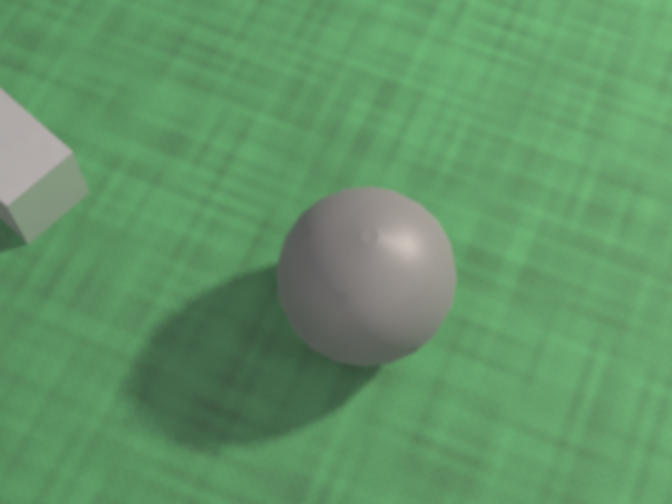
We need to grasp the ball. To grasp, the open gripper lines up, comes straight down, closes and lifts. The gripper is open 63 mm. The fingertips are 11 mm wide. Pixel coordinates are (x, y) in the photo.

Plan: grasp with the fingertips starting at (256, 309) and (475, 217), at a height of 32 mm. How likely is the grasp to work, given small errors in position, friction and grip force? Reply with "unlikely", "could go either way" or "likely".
could go either way
